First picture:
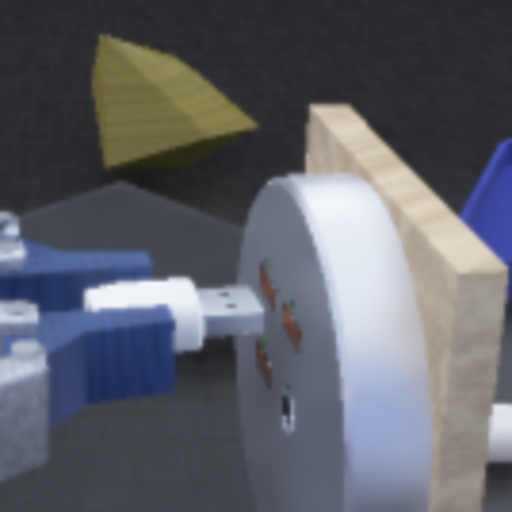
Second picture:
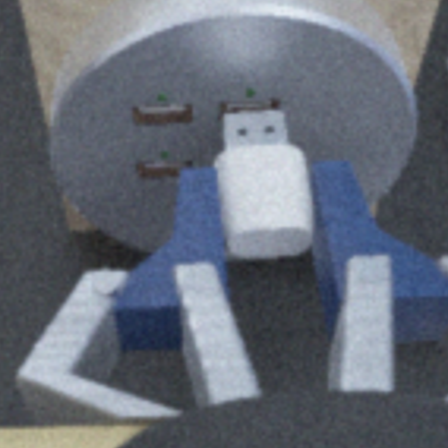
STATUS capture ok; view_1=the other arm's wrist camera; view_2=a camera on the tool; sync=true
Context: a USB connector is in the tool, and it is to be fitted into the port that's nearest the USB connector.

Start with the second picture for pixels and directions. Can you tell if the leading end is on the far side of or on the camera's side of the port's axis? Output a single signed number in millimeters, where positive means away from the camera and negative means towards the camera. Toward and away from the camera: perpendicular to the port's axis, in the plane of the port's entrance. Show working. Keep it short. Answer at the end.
The second picture: leading end at x=252, y=118, port at x=249, y=110
The first picture: leading end at x=256, y=308, port at x=291, y=327
Let g be the gap along the axis, d the offset away from the second picture's camera, and s the offset to the right in the second picture
s ≈ 0.4 mm
In the second picture it looks 1.8 mm out along the axis: 0.7 g + 0.72 d = 1.8
In the first picture it looks -4.0 mm across the axis (down is positive): 0.95 d + 0.32 s = -4.0
Solving: g = 7.0 mm, d = -4.3 mm
=> -4.3
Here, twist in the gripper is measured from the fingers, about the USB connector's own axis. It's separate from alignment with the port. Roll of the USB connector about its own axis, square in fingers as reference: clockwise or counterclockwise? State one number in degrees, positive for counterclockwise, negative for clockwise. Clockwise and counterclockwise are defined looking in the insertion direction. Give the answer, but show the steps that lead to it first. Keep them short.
Across its leading end, its midline runs from x=223, y=120 to x=281, y=116
Square in the fingers, that would run from x=223, y=120 to x=281, y=117
So it's rolled about 0°
=> 0
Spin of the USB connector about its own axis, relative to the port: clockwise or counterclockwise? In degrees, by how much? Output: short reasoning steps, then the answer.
Across its leading end, its midline runs from x=223, y=120 to x=281, y=116
Matched to the port, that would run from x=223, y=120 to x=281, y=117
So it's rolled about 1° counterclockwise
=> 1° counterclockwise
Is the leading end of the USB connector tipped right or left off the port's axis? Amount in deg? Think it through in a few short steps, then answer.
Leading end at x=252, y=118
30 mm back along its center line: x=268, y=234
If it were straight, that would be at x=268, y=234
The difference has a component of 0.2 px right
At about 5.59 px/mm, that's 0.2 / 5.59 = 0.0 mm
Its back end leans asin(0.0 / 30) = 0° that way
=> 0°
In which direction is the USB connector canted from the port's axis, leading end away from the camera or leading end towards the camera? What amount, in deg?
0°
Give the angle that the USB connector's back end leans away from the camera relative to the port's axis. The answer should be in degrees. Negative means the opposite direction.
0
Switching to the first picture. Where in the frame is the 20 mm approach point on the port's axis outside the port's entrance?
x=190, y=335
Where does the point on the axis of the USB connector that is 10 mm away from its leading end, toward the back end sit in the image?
x=205, y=312
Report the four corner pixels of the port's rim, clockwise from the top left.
x=284, y=302, x=300, y=330, x=299, y=353, x=282, y=324
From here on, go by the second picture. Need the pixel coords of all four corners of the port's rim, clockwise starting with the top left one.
x=220, y=103, x=278, y=100, x=276, y=117, x=220, y=119
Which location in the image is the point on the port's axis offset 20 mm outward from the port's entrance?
x=258, y=179
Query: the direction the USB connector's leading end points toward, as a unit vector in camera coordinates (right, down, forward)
[0.01, -0.79, 0.61]
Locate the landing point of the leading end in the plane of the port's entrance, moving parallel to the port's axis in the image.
x=249, y=95
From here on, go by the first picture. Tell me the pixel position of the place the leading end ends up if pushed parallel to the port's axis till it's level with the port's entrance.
x=292, y=306
